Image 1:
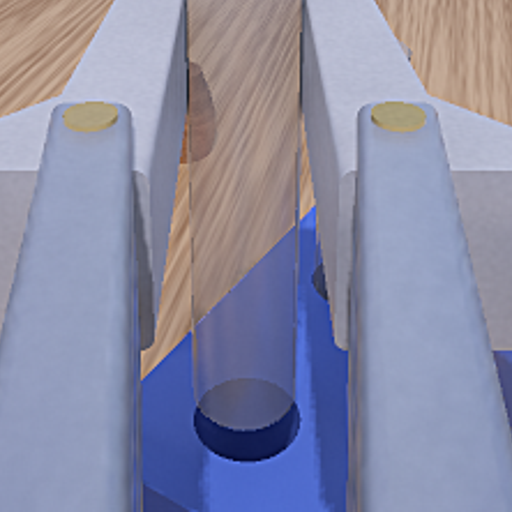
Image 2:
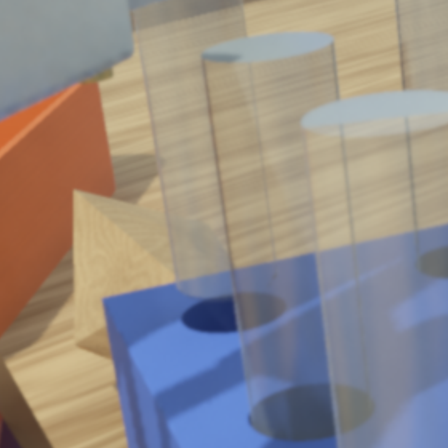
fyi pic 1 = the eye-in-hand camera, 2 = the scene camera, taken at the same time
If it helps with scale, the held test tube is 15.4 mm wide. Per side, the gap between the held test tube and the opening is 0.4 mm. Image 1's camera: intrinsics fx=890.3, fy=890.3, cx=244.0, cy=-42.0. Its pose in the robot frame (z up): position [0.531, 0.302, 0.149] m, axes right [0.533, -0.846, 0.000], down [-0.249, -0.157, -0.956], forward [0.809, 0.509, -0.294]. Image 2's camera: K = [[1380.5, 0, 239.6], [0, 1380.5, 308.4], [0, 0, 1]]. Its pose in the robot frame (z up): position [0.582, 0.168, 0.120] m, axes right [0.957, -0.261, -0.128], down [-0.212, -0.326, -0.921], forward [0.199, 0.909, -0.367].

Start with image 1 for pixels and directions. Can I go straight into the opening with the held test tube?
Yes. It's lined up and straight, so push it straight in.
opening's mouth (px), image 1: [247, 417]
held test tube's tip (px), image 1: [244, 393]
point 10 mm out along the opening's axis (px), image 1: [247, 363]
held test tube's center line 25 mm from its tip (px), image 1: [244, 251]
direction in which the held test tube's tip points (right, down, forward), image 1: [0.00, 0.95, 0.30]
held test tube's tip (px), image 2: [227, 284]
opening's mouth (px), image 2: [233, 312]
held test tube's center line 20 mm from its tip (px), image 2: [209, 156]
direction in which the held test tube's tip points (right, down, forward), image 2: [0.13, 0.92, 0.37]
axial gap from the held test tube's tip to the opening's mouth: 5 mm
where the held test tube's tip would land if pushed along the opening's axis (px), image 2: [231, 311]
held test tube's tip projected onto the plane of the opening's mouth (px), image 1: [244, 418]
